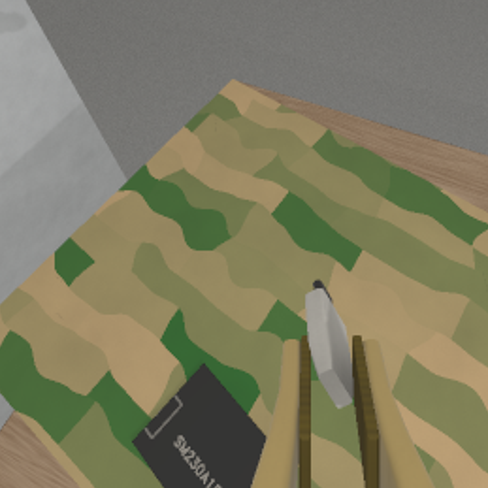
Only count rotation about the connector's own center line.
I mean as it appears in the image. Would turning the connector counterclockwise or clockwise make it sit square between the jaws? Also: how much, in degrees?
26.9 degrees clockwise
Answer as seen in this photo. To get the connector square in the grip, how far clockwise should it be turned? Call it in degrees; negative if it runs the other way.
26.9
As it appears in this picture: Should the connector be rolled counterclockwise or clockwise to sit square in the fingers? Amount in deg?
26.9 degrees clockwise
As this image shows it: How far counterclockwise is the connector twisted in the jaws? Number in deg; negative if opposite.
26.9
